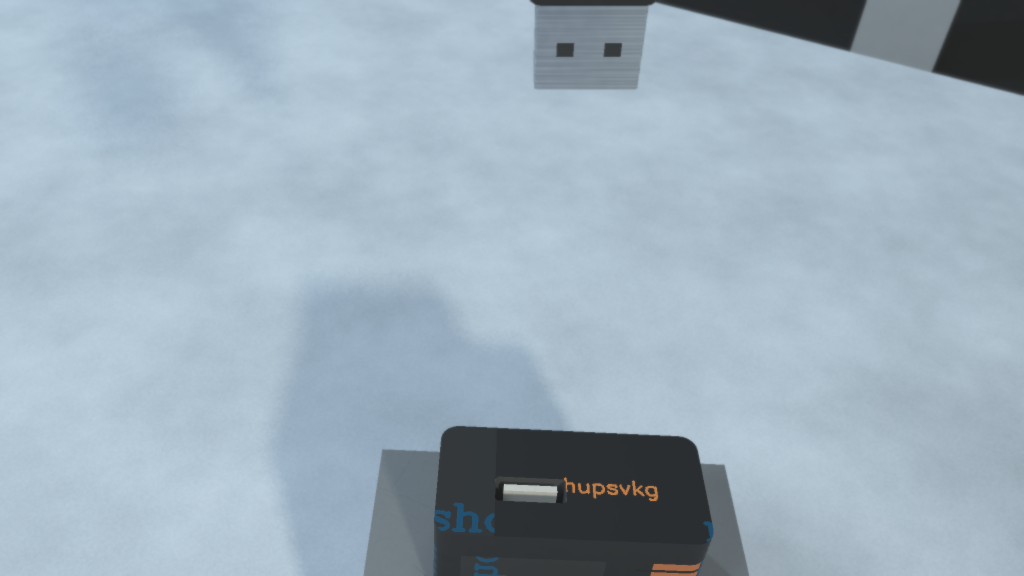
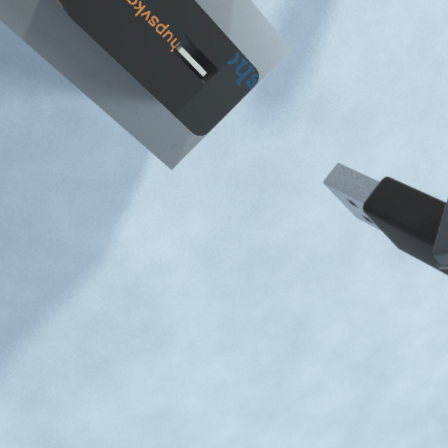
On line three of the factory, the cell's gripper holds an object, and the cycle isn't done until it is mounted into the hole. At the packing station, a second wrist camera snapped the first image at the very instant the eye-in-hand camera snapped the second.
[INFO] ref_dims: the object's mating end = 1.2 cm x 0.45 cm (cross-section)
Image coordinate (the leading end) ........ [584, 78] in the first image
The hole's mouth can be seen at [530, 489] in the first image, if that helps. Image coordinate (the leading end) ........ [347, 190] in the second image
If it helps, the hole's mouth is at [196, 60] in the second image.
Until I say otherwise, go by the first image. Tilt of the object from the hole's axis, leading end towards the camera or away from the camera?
Away

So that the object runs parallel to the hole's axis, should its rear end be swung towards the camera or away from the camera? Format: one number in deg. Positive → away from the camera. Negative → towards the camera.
12

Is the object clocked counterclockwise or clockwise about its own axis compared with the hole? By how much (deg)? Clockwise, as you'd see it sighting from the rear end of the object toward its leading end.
1 deg counterclockwise

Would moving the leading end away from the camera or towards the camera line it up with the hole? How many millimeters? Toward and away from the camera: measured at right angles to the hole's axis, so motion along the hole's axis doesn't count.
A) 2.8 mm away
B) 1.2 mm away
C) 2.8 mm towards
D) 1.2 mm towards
B

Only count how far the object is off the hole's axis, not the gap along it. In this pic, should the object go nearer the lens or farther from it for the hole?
Farther
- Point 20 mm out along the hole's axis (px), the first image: [540, 415]
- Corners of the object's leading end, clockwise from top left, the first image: [533, 66], [633, 66], [637, 90], [533, 90]
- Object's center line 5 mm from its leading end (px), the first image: [587, 42]
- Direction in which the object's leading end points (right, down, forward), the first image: [0.00, 0.62, 0.78]
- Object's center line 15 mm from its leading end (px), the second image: [404, 218]
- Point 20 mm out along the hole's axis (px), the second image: [223, 85]
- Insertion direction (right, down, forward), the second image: [-0.45, -0.49, 0.75]
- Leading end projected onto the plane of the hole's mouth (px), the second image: [199, 57]
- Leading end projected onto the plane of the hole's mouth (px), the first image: [531, 495]

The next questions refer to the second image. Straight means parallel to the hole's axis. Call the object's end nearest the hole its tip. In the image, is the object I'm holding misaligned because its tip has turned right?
No

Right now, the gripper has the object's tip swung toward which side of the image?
Left
